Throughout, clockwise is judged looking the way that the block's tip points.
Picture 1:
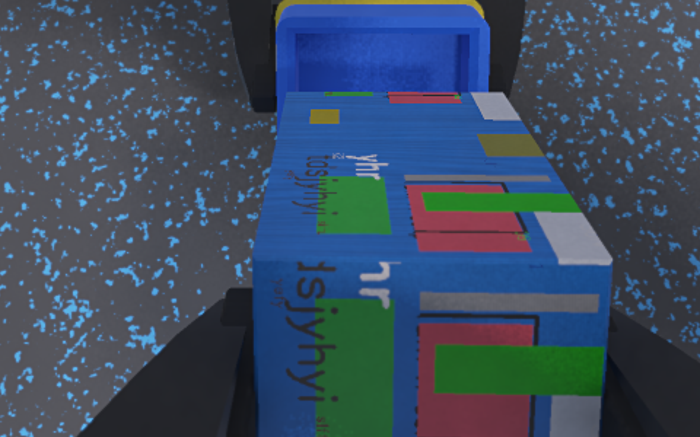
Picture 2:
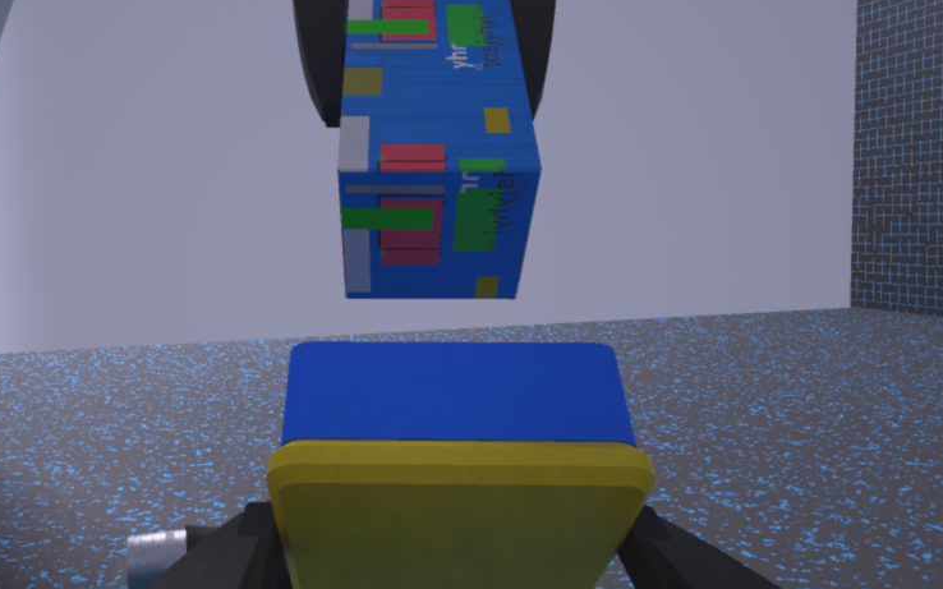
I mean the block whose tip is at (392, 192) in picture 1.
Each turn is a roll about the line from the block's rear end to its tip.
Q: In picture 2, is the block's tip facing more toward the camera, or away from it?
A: Toward
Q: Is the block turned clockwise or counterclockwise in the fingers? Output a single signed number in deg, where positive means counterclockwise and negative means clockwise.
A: 0
